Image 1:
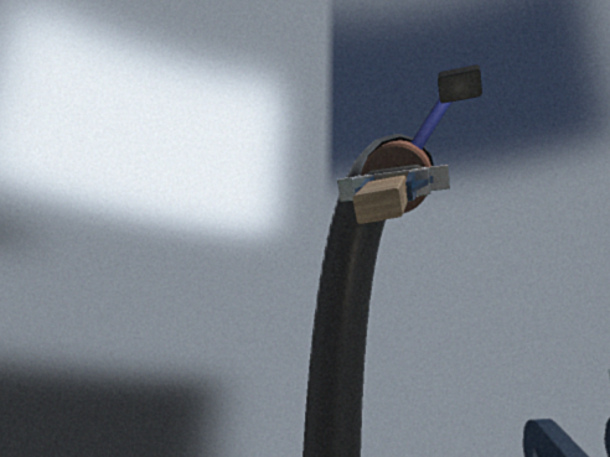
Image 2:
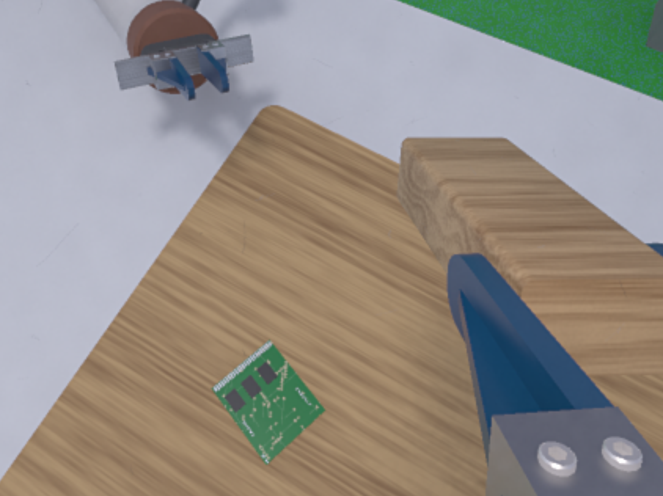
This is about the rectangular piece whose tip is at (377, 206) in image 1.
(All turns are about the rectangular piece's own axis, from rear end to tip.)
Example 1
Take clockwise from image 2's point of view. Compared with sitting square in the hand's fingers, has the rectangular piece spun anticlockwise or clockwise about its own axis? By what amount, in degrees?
3° clockwise
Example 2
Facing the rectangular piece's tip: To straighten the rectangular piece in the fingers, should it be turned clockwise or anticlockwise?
Clockwise
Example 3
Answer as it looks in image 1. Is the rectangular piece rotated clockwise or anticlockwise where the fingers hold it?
Anticlockwise
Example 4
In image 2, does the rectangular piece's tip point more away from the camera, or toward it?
Away
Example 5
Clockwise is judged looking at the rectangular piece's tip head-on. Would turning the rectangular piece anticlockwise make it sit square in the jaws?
No
